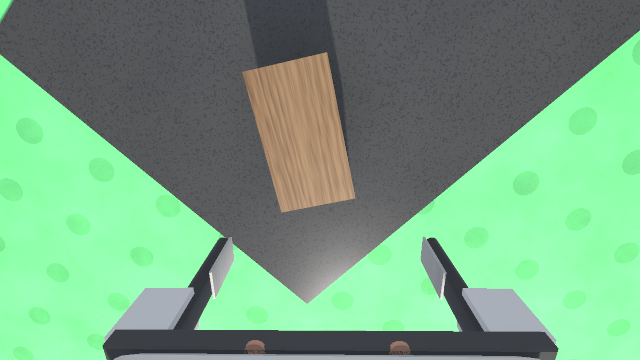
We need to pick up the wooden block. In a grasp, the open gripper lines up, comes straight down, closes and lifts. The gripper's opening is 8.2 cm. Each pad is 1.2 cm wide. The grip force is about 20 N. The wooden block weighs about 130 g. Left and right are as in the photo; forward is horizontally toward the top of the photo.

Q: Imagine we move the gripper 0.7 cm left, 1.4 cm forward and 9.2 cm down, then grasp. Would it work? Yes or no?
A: Yes

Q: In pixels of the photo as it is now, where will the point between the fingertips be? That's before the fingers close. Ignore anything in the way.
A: [316, 161]

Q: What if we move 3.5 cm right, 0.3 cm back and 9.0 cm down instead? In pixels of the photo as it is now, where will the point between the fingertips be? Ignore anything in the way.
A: [376, 184]

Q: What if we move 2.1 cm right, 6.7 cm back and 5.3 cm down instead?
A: [357, 293]

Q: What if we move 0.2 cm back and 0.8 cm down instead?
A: [326, 242]
